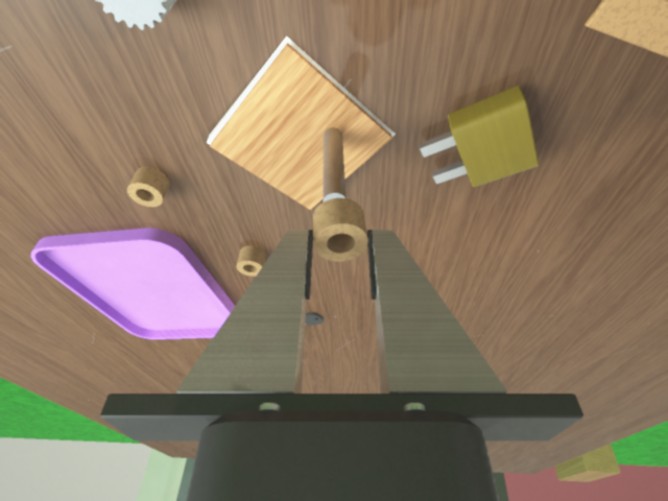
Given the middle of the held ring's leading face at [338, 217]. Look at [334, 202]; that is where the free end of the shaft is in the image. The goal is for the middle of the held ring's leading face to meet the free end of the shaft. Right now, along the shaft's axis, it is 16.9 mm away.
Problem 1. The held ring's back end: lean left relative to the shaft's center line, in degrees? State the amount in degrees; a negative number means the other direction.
-2
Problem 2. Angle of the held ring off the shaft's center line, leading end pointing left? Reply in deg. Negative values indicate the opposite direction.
2
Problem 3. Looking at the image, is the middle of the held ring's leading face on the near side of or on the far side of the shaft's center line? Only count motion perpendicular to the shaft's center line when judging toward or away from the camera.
near side
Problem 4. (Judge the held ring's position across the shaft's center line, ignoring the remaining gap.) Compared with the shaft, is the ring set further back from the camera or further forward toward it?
Further forward
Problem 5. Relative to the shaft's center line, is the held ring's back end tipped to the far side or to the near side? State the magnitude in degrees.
1° to the near side
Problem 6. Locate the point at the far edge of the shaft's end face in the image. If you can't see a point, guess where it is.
[334, 210]
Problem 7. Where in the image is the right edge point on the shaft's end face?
[346, 201]
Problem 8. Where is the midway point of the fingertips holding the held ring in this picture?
[340, 233]
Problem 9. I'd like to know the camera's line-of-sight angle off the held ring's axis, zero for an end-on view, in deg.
43
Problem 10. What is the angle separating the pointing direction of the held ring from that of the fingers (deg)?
4
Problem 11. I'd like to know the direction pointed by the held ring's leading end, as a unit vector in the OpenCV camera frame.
[-0.06, -0.73, 0.68]
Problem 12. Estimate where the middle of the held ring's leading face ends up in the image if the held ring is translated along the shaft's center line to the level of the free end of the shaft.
[337, 190]
